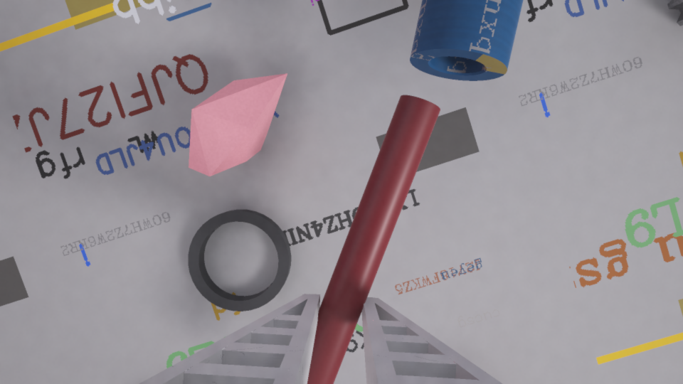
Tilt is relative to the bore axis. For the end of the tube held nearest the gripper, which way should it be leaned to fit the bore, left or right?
right
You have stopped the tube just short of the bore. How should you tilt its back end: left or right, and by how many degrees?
Right, 9°
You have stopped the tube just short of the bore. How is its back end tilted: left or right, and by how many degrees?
Left, 9°
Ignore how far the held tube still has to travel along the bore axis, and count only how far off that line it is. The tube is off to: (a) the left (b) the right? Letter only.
a
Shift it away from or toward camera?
Toward
